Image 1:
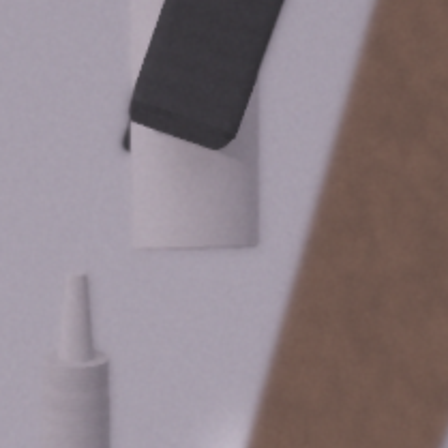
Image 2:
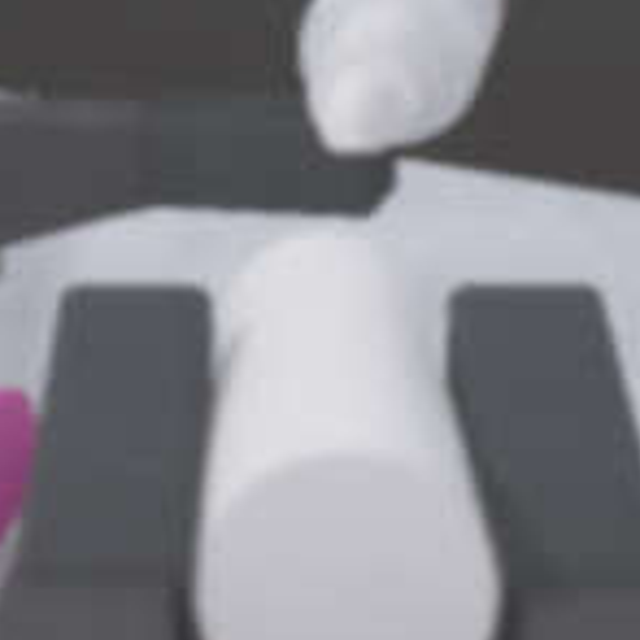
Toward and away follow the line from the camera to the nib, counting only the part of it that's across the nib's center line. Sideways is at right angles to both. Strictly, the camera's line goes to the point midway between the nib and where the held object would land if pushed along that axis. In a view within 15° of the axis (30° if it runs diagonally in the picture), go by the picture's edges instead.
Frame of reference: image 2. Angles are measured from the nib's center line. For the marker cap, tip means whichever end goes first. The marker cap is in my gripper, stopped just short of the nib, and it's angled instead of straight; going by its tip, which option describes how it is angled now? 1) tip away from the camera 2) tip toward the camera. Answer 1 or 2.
1
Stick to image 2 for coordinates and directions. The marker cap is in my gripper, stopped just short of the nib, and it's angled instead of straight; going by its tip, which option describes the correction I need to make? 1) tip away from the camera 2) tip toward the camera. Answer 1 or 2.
2
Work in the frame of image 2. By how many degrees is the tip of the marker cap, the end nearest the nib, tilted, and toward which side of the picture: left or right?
9° to the left
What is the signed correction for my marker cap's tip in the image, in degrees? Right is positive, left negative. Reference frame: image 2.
9°
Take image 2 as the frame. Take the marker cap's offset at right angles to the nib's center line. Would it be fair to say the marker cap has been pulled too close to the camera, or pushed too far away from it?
pushed
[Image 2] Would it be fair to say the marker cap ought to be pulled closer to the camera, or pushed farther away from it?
pulled
